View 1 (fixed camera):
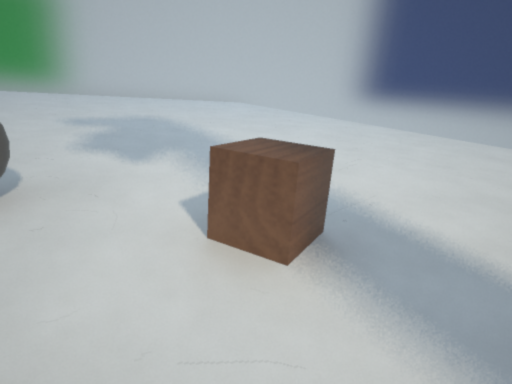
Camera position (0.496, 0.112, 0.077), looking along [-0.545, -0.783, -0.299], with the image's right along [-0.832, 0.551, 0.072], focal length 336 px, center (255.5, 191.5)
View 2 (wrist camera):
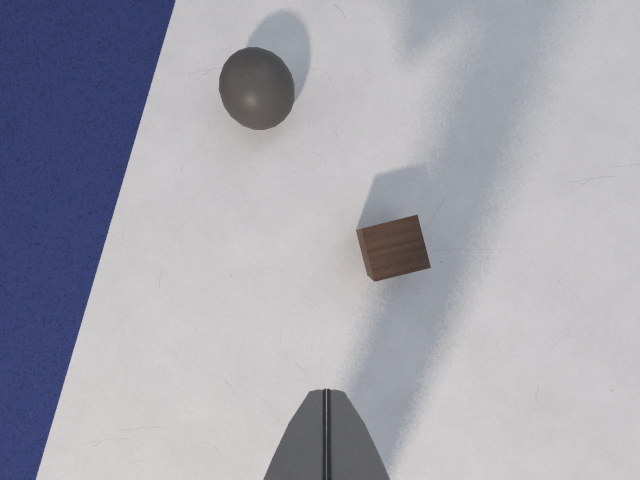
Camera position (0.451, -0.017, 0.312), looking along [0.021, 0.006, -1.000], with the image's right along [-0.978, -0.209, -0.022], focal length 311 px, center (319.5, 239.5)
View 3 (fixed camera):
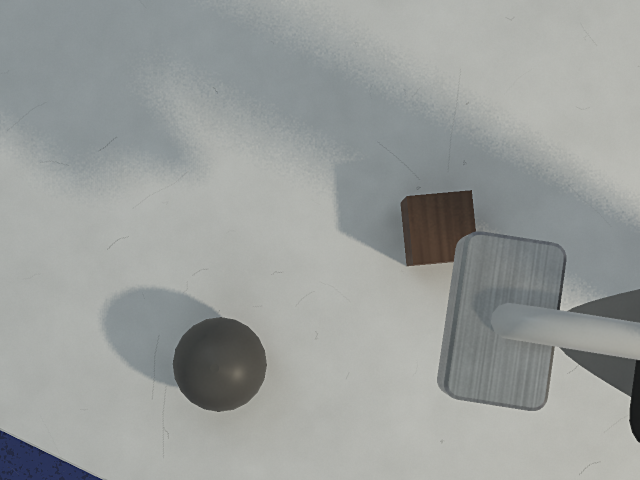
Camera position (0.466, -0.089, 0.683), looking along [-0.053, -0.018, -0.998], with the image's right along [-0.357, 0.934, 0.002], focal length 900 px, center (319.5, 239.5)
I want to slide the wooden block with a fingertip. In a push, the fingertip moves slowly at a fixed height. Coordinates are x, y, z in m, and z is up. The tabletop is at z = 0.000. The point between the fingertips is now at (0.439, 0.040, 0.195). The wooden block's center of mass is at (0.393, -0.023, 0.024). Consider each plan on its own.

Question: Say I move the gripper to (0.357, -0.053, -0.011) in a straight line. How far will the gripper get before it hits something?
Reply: About 0.171 m

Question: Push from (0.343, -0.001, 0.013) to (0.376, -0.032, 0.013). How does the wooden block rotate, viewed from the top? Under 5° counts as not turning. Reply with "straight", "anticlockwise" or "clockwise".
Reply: anticlockwise

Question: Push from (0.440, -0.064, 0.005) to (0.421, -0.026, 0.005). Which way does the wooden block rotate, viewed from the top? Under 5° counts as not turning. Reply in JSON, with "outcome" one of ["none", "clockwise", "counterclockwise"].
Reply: {"outcome": "counterclockwise"}

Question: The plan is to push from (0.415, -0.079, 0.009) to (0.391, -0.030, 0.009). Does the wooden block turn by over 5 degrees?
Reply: Yes.

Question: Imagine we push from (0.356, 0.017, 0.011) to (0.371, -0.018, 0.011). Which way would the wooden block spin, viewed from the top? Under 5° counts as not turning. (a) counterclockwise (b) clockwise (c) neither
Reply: a

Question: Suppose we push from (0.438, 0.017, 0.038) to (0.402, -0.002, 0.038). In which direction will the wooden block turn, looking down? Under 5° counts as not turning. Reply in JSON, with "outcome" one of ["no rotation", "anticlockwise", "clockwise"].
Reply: {"outcome": "anticlockwise"}

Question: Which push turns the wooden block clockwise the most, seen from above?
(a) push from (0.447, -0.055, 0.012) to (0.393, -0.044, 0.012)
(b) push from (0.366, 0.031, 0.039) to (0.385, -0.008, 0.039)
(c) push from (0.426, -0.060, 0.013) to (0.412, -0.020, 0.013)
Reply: (a)
